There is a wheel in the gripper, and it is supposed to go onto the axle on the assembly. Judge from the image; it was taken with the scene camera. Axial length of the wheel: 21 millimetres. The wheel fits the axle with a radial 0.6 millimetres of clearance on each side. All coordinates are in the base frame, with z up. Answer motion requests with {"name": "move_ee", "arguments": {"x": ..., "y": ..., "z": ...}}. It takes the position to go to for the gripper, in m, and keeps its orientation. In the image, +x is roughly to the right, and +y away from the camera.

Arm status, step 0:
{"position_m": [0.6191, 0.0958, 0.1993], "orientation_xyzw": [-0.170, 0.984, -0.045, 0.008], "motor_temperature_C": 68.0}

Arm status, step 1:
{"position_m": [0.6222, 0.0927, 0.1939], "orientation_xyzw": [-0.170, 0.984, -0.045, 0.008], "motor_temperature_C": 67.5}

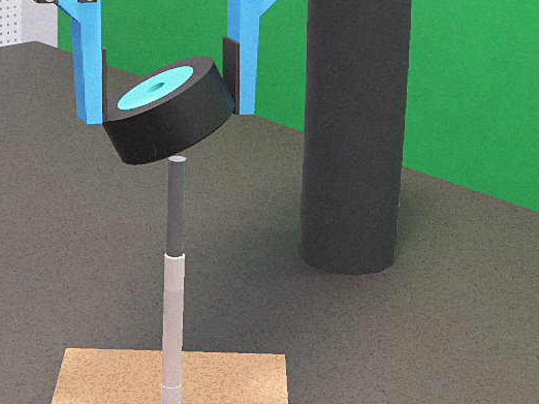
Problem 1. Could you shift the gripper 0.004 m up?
{"name": "move_ee", "arguments": {"x": 0.6222, "y": 0.0927, "z": 0.1979}}
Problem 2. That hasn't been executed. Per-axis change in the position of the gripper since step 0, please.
[0.0031, -0.0031, -0.0054]
